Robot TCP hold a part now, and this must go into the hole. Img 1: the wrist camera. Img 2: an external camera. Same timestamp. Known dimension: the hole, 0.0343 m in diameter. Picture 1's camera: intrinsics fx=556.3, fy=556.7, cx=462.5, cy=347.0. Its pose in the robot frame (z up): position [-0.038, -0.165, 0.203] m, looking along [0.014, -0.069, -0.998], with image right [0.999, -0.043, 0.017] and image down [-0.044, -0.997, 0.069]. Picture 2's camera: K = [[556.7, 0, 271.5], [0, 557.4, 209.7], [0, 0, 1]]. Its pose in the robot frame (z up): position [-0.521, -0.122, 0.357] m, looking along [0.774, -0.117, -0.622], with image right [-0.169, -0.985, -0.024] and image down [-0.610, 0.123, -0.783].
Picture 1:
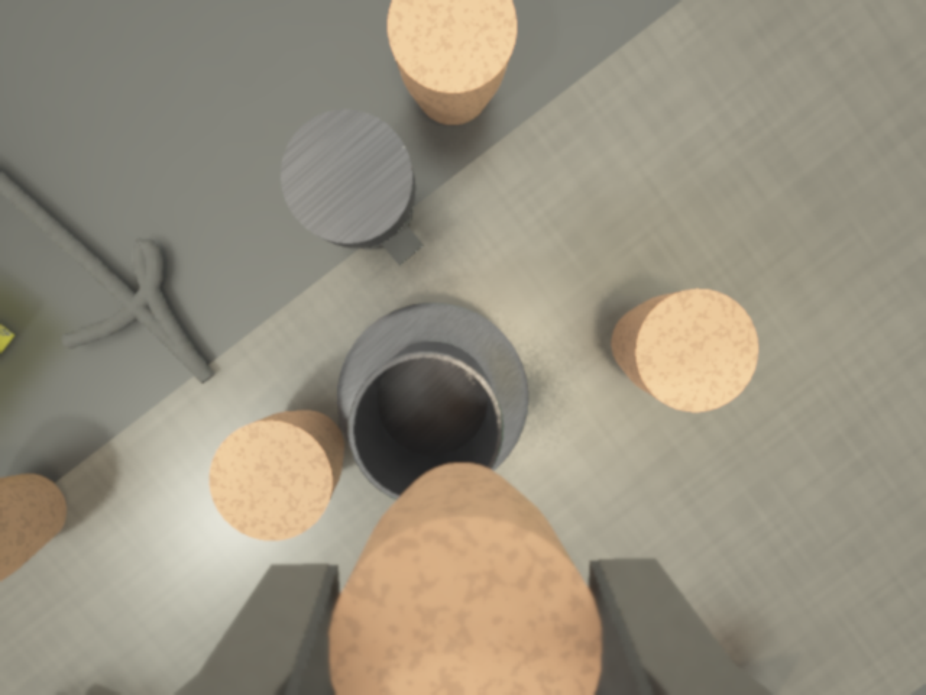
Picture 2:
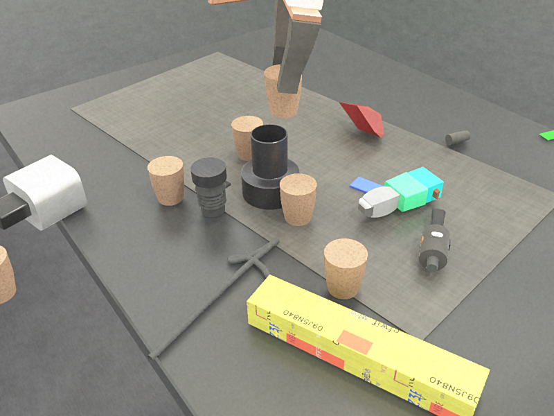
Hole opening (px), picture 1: (425, 429)
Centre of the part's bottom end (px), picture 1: (461, 526)
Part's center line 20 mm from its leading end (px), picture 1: (463, 572)
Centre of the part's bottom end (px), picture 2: (283, 111)
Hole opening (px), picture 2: (268, 133)
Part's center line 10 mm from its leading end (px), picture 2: (283, 102)
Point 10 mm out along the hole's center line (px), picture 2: (268, 124)
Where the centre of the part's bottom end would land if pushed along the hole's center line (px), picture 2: (283, 127)
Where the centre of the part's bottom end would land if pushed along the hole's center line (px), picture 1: (460, 496)
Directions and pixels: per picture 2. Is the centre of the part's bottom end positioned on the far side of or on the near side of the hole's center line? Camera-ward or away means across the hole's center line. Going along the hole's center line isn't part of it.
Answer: Far side
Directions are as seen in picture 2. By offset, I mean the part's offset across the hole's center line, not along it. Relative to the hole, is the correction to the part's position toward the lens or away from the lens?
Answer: Toward the lens
